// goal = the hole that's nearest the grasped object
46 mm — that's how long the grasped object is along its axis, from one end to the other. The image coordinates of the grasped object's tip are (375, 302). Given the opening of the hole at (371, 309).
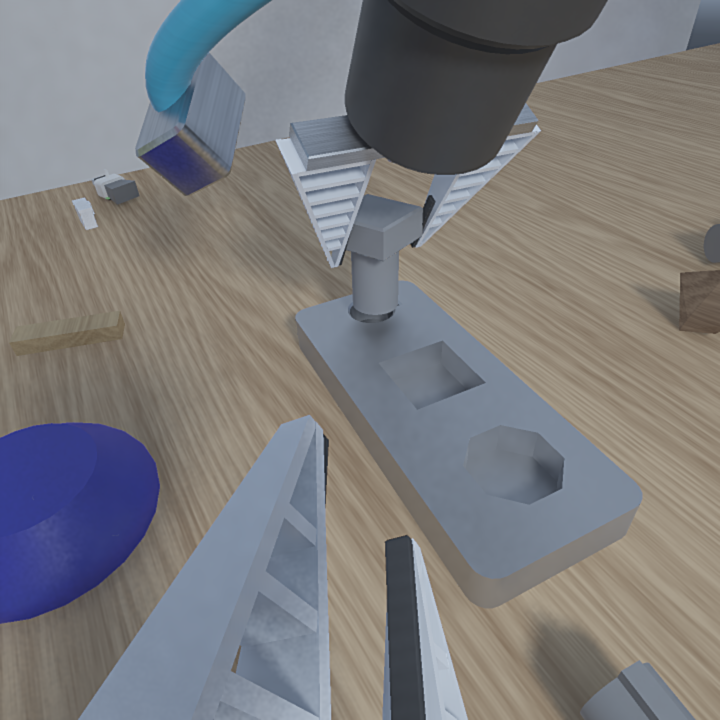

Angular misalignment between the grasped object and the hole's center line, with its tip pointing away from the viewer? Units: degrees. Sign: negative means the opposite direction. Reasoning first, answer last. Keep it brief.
If it were straight, the grasped object would be seen about 57° from end-on
It's seen about 59° from end-on
Its back end leans 59 - 57 = 2° away from the viewer, so its tip points toward the viewer
Final answer: -2
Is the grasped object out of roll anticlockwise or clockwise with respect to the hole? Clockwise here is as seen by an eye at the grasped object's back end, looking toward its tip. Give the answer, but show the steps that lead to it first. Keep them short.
Across its tip, its midline runs from (357, 296) to (394, 309)
Matched to the hole, that would run from (365, 293) to (386, 313)
So it's rolled about 27° anticlockwise
Final answer: Anticlockwise
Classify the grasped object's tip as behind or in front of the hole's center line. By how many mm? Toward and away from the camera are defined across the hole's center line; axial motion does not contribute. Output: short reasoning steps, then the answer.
Tip at (375, 302), hole at (371, 309)
Gap along the axis ≈ 7.3 mm
Pushed straight in, it lands at (375, 315)
Its miss has a component of 6.6 px toward the viewer
Scale that way ≈ 1.16 px/mm
Offset = 6.6 / 1.16 = 5.7 mm
Final answer: 5.7 mm in front
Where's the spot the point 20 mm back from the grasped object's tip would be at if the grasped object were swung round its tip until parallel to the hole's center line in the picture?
(374, 265)
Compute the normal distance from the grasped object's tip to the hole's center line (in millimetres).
6.0
